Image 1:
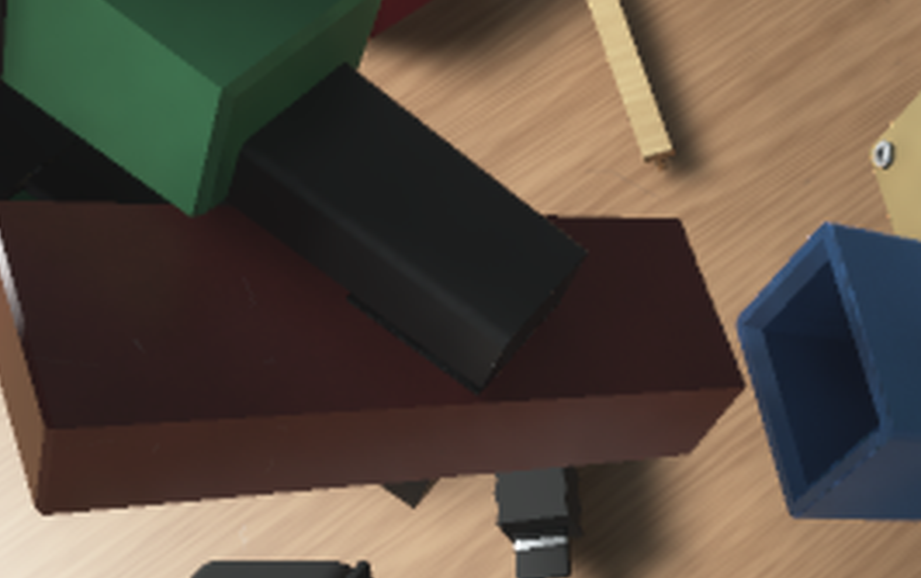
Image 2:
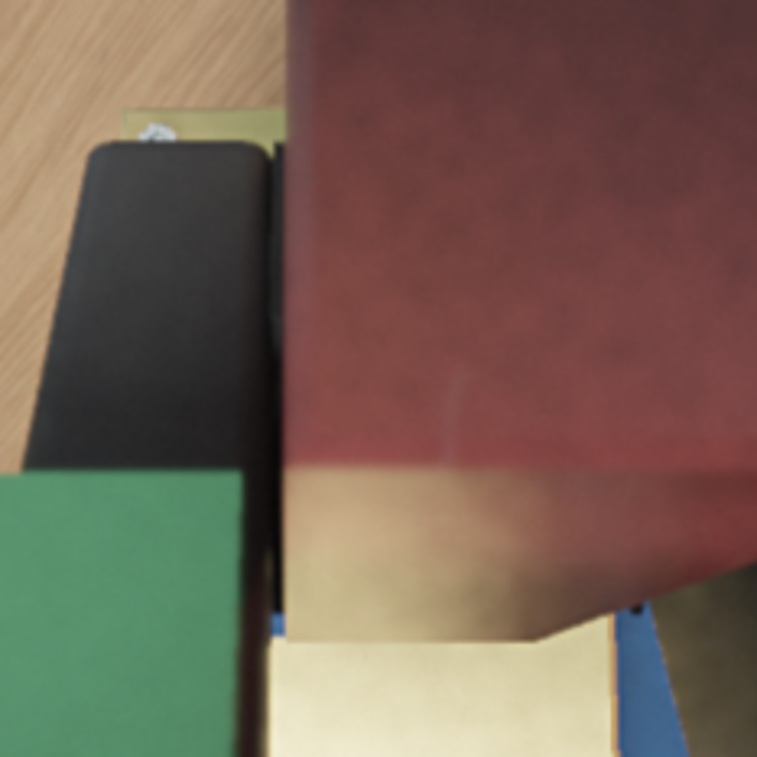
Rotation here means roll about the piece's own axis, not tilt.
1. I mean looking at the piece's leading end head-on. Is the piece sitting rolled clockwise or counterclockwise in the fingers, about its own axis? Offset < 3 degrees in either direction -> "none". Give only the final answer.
none

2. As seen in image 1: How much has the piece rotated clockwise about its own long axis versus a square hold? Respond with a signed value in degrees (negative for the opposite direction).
0
